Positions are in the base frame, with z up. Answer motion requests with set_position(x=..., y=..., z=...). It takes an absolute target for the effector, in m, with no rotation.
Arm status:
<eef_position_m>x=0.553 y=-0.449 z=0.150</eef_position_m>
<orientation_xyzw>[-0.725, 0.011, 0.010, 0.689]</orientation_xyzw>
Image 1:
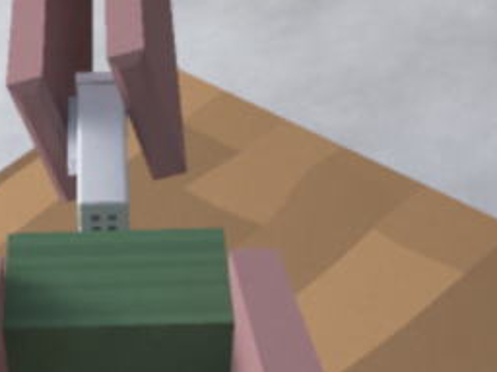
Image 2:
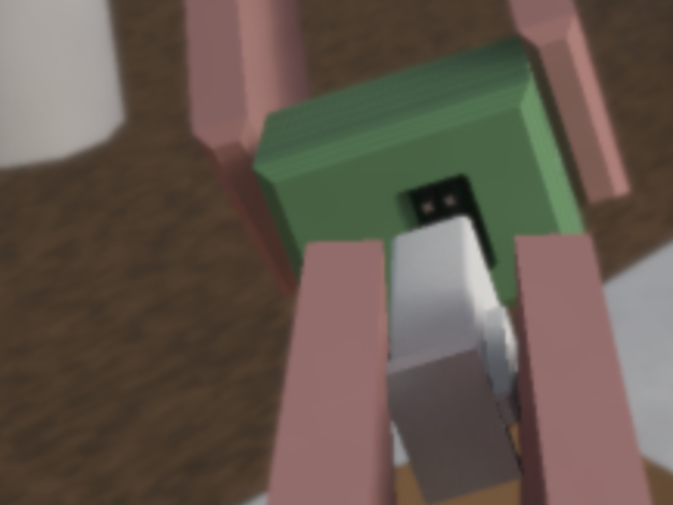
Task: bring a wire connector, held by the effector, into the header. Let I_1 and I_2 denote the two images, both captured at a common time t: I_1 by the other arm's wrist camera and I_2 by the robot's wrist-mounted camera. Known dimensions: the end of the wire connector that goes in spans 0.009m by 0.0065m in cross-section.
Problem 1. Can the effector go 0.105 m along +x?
set_position(x=0.658, y=-0.449, z=0.150)
